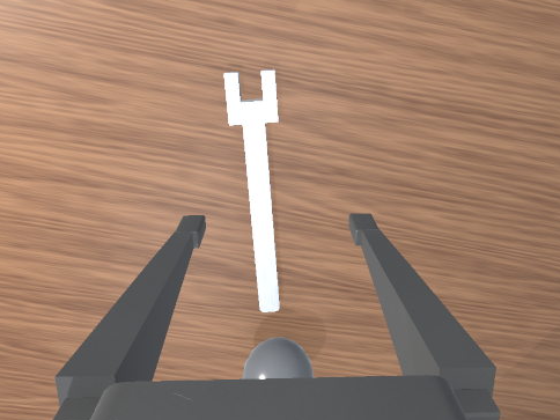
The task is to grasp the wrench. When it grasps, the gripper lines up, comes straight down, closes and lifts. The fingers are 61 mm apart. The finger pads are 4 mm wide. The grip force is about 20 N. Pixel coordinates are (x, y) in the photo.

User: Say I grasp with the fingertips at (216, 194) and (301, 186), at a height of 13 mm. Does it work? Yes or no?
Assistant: No
